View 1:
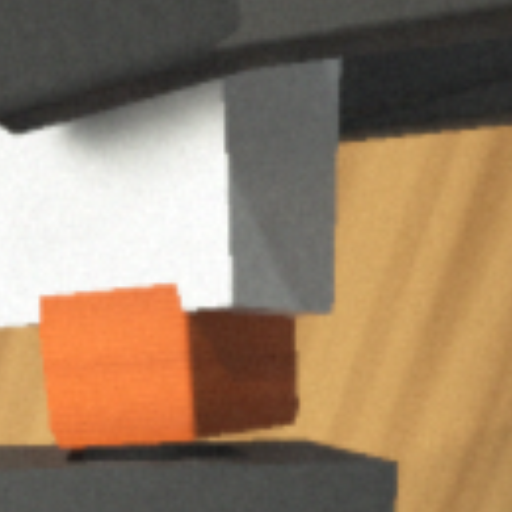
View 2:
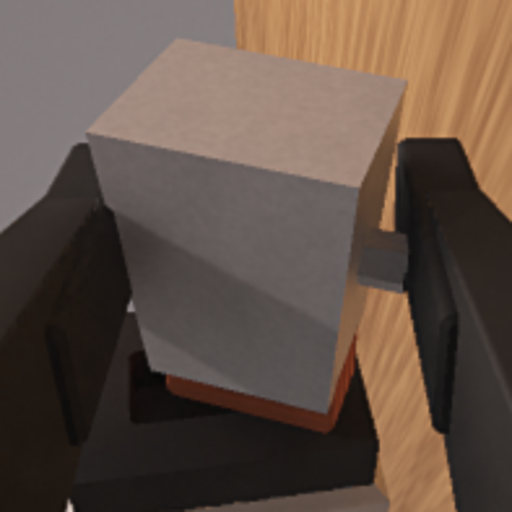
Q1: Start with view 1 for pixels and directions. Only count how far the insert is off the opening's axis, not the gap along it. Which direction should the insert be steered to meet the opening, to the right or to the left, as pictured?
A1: It should be steered to the left.

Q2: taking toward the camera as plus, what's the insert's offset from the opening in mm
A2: -4 mm

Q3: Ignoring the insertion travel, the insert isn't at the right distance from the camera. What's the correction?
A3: Bring it closer to the camera.

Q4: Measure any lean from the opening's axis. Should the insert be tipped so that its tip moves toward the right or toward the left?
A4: Its tip should move toward the left.

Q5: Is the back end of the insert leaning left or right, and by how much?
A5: Left, 3°

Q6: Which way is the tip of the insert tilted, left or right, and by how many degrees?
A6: Right, 3 degrees
